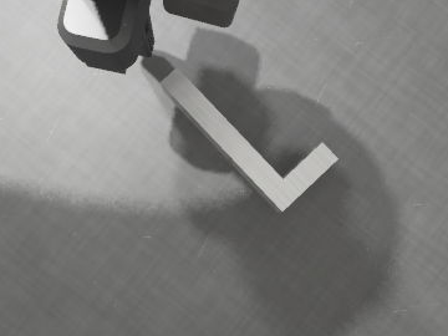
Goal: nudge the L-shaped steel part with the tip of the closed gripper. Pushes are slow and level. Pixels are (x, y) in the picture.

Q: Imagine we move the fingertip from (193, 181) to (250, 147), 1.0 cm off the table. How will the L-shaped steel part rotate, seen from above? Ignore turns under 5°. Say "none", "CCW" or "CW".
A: none
